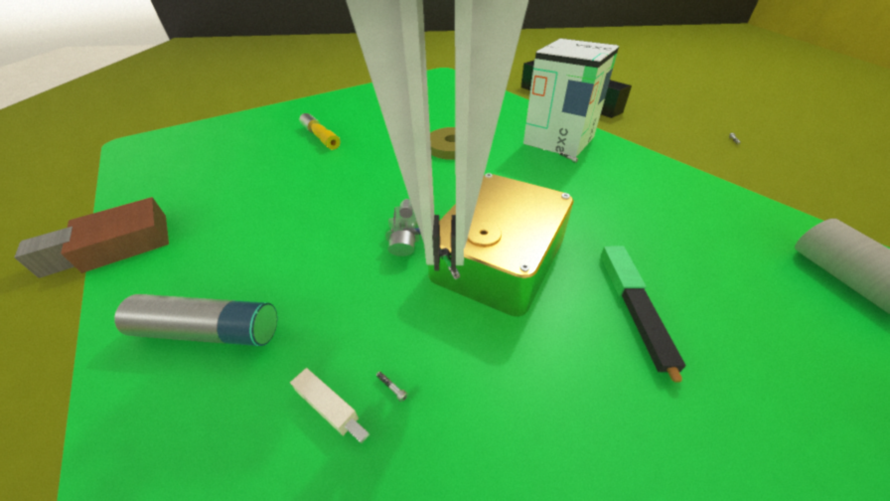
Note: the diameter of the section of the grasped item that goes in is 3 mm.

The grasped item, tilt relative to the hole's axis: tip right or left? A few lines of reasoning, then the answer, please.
Tip at x=457, y=276
10 mm back along its center line: x=449, y=262
If it were straight, that would be at x=457, y=260
The difference has a component of 7.4 px left
At about 2.32 px/mm, that's 7.4 / 2.32 = 3.2 mm
Its rear end leans asin(3.2 / 10) = 19° that way, so its tip points right
Answer: Right
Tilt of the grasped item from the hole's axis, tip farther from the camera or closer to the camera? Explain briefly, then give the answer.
Tip at x=457, y=276
10 mm back along its center line: x=449, y=262
If it were straight, that would be at x=457, y=260
The difference has a component of 1.5 px closer to the camera
At about 1.63 px/mm, that's 1.5 / 1.63 = 0.9 mm
Its rear end leans asin(0.9 / 10) = 5° that way, so its tip points farther from the camera
Answer: Farther
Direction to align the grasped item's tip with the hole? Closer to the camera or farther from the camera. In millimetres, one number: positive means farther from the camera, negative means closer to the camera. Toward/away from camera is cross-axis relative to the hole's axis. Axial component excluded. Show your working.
Tip at x=457, y=276, hole at x=483, y=232
Gap along the axis ≈ 2.7 mm
Pushed straight in, it lands at x=457, y=280
Its miss has a component of 48.8 px closer to the camera
Scale that way ≈ 1.39 px/mm
Offset = 48.8 / 1.39 = 35.1 mm
Answer: 35.1
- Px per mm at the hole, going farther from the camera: 1.2
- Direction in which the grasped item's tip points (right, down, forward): [0.35, 0.64, 0.69]
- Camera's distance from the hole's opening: 18.5 cm
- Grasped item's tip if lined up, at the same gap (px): x=484, y=228
